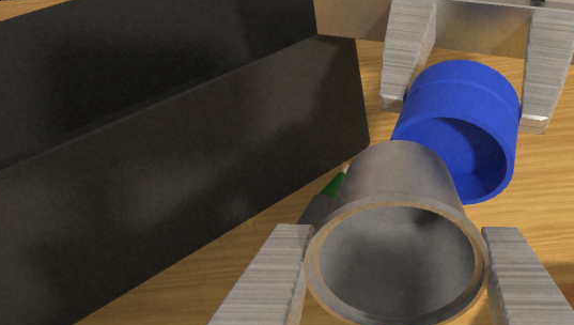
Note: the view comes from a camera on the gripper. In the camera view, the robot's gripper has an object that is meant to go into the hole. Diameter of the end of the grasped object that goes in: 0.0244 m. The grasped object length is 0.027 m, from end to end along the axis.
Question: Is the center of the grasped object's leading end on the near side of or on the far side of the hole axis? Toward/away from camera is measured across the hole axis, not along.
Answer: Near side
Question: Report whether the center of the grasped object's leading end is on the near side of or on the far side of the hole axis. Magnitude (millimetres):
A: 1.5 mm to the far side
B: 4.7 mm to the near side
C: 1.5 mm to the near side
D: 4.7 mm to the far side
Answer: C
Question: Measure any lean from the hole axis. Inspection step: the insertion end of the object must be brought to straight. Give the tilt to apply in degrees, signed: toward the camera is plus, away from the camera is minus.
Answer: 12°
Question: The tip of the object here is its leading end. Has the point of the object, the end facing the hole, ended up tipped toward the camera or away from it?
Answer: Away from it
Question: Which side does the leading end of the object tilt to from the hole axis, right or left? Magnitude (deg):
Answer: Left, 12°
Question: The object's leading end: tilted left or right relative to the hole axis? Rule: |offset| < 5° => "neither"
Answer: Left
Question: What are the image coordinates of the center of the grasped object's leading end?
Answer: (398, 184)
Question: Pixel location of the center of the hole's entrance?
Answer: (449, 162)
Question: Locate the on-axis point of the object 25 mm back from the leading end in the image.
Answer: (396, 265)
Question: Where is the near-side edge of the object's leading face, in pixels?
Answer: (407, 140)
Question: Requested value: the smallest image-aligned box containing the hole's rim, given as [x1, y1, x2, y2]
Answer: [394, 117, 507, 200]
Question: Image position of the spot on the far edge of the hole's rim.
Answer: (437, 197)
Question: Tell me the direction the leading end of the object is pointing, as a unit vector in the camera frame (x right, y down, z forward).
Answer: [0.00, -0.53, 0.85]
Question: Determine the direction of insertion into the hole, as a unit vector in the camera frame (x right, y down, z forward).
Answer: [0.24, -0.65, 0.72]
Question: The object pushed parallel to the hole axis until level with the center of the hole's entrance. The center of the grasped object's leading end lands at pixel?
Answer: (411, 146)
